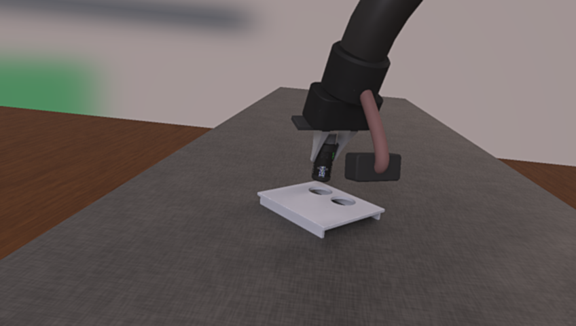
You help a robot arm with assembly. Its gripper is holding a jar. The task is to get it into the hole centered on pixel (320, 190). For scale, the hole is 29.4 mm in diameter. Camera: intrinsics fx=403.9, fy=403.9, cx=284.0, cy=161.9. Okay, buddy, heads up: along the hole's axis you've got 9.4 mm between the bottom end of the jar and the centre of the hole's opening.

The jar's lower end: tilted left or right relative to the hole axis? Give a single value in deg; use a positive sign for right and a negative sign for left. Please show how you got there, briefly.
Lower end at (320, 179)
50 mm back along its center line: (326, 141)
If it were straight, that would be at (324, 141)
The difference has a component of 1.5 px right
At about 0.81 px/mm, that's 1.5 / 0.81 = 1.9 mm
Its rear end leans asin(1.9 / 50) = 2° that way, so its lower end points left
So: -2
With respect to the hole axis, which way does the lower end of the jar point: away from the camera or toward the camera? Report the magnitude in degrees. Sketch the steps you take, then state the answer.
If it were straight, the jar would be seen about 72° from end-on
It's seen about 75° from end-on
Its rear end leans 75 - 72 = 3° away from the camera, so its lower end points toward the camera
So: Toward, 3 degrees
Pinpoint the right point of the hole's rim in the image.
(332, 192)
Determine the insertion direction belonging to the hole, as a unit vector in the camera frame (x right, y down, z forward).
[-0.08, 0.96, 0.27]
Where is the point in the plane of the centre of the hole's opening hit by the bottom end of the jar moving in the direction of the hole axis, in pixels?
(319, 186)
